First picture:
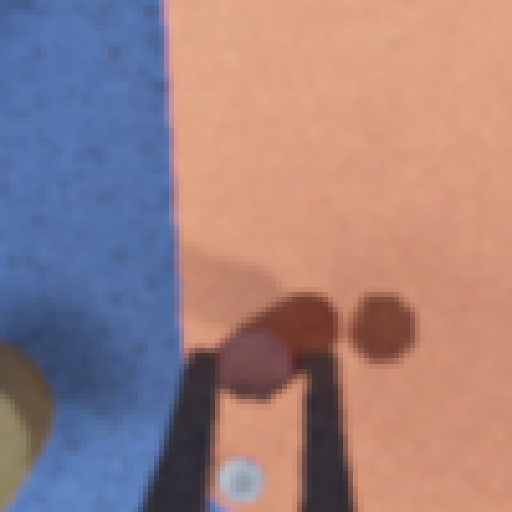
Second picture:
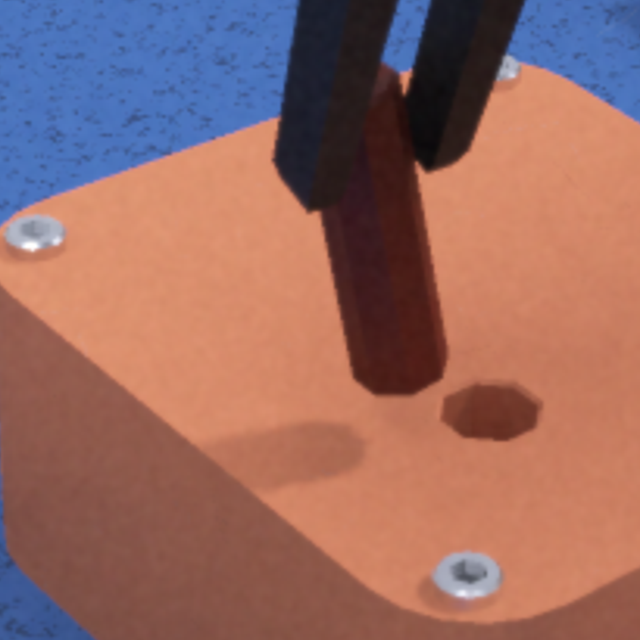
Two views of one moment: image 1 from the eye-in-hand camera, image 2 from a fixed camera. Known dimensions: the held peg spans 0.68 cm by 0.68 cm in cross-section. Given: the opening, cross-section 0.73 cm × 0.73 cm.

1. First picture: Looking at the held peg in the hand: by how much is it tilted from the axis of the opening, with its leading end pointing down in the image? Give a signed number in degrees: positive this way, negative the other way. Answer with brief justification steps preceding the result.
Leading end at (308, 325)
20 mm back along its center line: (266, 355)
If it were straight, that would be at (305, 366)
The difference has a component of 10.6 px up in the image
At about 10.77 px/mm, that's 10.6 / 10.77 = 1.0 mm
Its back end leans asin(1.0 / 20) = 3° that way, so its leading end points down in the image
Answer: 3
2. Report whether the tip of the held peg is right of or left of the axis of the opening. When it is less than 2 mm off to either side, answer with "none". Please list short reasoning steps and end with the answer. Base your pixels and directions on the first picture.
Leading end at (308, 325), opening at (381, 328)
Gap along the axis ≈ 5.6 mm
Pushed straight in, it lands at (309, 315)
Its miss has a component of 71.6 px left
Scale that way ≈ 9.61 px/mm
Offset = 71.6 / 9.61 = 7.5 mm
Answer: left
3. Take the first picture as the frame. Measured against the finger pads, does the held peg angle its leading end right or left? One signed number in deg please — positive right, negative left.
10
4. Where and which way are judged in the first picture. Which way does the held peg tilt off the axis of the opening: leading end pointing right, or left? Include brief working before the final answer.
Leading end at (308, 325)
20 mm back along its center line: (266, 355)
If it were straight, that would be at (305, 366)
The difference has a component of 39.3 px left
At about 11.0 px/mm, that's 39.3 / 11.0 = 3.6 mm
Its back end leans asin(3.6 / 20) = 10° that way, so its leading end points right
Answer: right
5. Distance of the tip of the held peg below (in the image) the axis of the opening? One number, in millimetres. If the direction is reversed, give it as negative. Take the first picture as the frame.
-1.5
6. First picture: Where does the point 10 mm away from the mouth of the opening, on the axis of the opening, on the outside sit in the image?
(383, 348)
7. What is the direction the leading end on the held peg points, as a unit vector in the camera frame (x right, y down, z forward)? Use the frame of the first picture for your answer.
[0.17, -0.19, 0.97]
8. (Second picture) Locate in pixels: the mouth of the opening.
(489, 408)
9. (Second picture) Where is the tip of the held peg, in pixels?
(401, 371)
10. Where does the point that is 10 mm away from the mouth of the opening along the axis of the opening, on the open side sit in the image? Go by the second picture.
(496, 300)
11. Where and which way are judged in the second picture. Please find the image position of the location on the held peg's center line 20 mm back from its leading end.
(360, 151)
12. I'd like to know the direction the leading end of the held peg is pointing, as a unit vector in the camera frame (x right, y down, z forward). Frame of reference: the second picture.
[0.10, 0.77, 0.63]
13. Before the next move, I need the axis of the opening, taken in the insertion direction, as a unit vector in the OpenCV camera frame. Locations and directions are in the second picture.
[-0.07, 0.82, 0.57]
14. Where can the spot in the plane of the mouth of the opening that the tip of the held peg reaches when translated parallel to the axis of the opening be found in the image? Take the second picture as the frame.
(399, 432)
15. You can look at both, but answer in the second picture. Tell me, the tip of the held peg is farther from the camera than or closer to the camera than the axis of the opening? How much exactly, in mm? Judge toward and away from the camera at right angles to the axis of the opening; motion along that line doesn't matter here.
closer, 3.6 mm
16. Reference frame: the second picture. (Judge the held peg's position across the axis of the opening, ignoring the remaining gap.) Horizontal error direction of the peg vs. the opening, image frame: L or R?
L
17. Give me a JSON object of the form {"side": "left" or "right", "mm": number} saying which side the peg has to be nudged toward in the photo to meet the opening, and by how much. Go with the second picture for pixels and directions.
{"side": "right", "mm": 6.7}
